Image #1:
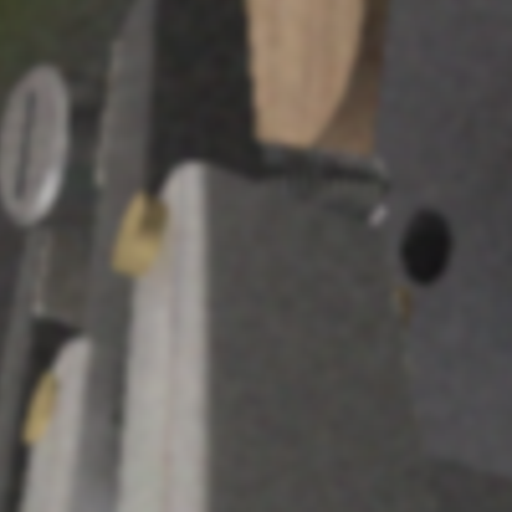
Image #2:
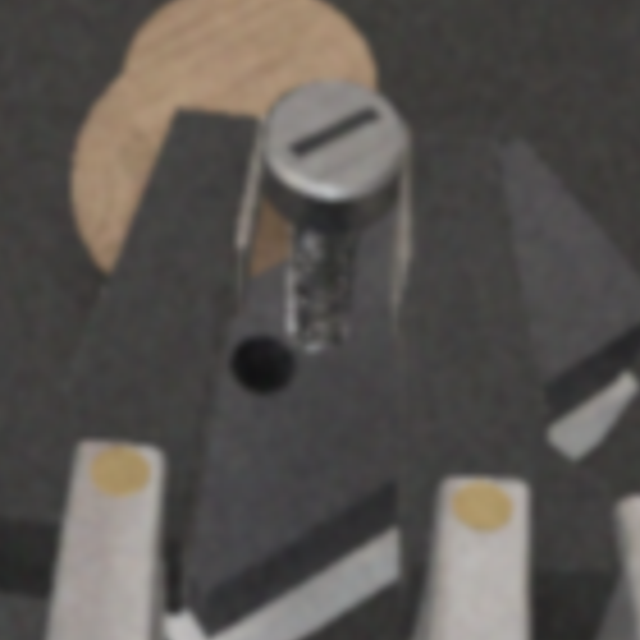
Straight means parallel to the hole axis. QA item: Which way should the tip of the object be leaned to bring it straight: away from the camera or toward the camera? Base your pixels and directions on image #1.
The tip should be leaned 2° away from the camera.

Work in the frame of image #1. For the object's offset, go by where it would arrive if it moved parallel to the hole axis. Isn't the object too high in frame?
Yes

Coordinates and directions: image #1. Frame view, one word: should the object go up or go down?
down

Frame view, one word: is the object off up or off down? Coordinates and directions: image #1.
up

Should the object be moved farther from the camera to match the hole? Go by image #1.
Yes

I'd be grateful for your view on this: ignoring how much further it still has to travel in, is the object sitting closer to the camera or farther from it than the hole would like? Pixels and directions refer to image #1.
closer
